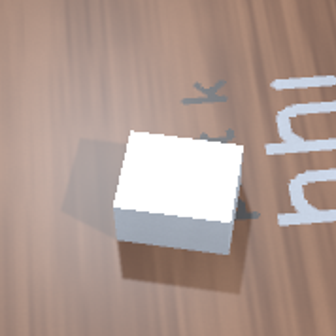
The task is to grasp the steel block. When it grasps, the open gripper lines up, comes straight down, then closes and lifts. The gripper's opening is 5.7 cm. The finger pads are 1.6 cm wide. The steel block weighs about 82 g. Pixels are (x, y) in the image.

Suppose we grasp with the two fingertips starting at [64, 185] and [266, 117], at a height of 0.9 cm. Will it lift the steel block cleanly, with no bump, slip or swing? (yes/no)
no
